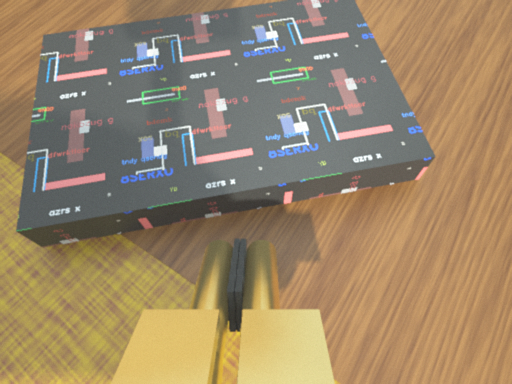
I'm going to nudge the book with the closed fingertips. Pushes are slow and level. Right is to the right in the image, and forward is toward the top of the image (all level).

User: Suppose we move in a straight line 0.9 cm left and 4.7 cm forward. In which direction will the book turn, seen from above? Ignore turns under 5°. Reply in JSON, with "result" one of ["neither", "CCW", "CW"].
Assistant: {"result": "neither"}
